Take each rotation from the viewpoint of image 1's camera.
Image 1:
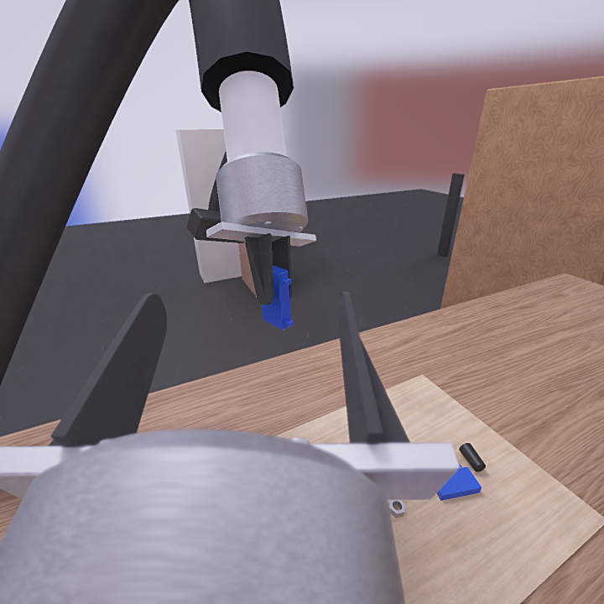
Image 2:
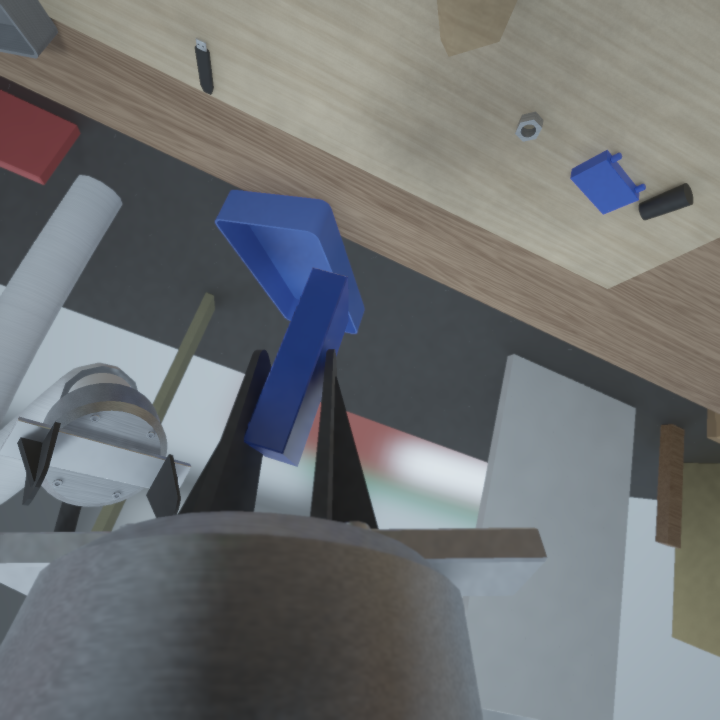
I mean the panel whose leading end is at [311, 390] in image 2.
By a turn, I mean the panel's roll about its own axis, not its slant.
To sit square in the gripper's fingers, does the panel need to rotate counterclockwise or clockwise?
Clockwise

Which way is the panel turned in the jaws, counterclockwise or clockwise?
Counterclockwise
